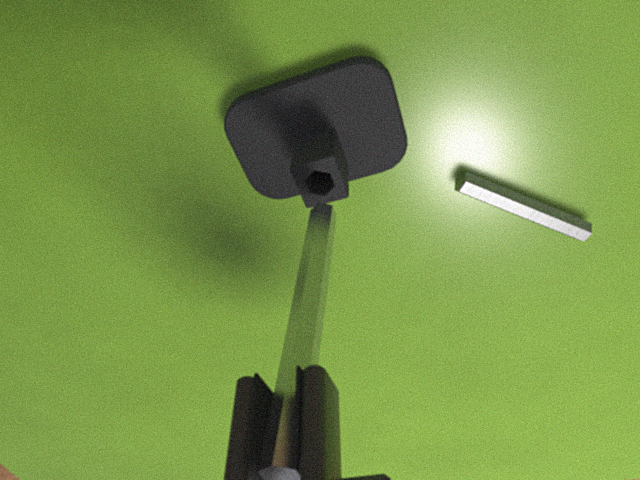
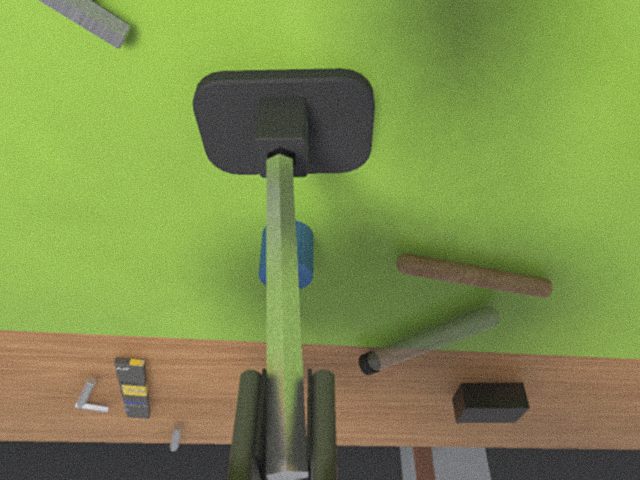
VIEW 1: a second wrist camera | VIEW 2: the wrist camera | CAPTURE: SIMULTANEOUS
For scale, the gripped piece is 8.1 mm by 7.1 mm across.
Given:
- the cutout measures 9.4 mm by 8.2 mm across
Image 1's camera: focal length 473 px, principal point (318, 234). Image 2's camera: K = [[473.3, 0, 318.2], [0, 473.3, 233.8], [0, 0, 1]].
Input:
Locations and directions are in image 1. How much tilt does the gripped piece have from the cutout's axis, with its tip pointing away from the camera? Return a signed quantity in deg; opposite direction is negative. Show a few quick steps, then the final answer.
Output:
If it were straight, the gripped piece would be seen about 35° from end-on
It's seen about 37° from end-on
Its rear end leans 37 - 35 = 2° away from the camera, so its tip points towards the camera
=> -2

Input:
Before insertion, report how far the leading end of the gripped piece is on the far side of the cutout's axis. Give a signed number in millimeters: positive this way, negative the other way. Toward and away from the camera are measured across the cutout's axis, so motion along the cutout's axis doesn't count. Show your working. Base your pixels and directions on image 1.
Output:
Image 1: tip at (323, 212), cutout at (319, 183)
Image 2: tip at (279, 165), cutout at (281, 159)
Let g be the gap along the axis, d the offset away from image 1's camera, and s the offset to the right in image 1
s ≈ 1.8 mm
In image 1 it looks 8.7 mm out along the axis: 0.52 g + 0.85 d - 0.01 s = 8.7
In image 2 it looks 1.5 mm out along the axis: 0.69 g - 0.7 d - 0.18 s = 1.5
Solving: g = 8.1 mm, d = 5.3 mm
=> +5.3

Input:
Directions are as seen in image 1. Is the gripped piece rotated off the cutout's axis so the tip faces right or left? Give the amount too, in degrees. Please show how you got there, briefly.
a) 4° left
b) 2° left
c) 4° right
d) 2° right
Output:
Tip at (323, 212)
50 mm back along its center line: (301, 346)
If it were straight, that would be at (316, 343)
The difference has a component of 14.4 px left
At about 4.56 px/mm, that's 14.4 / 4.56 = 3.2 mm
Its rear end leans asin(3.2 / 50) = 4° that way, so its tip points right
=> c

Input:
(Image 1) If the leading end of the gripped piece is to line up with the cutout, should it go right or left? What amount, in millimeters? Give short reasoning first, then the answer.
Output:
Tip at (323, 212), cutout at (319, 183)
Gap along the axis ≈ 8.1 mm
Pushed straight in, it lands at (324, 198)
Its miss has a component of 5.6 px right
Scale that way ≈ 3.2 px/mm
Offset = 5.6 / 3.2 = 1.7 mm
=> left, 1.7 mm
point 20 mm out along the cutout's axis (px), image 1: (316, 221)
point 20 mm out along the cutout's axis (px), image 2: (278, 211)
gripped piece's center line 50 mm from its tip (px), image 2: (284, 330)
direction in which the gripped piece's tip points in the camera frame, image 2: [-0.07, -0.79, 0.61]
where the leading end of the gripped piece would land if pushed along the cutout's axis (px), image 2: (281, 145)
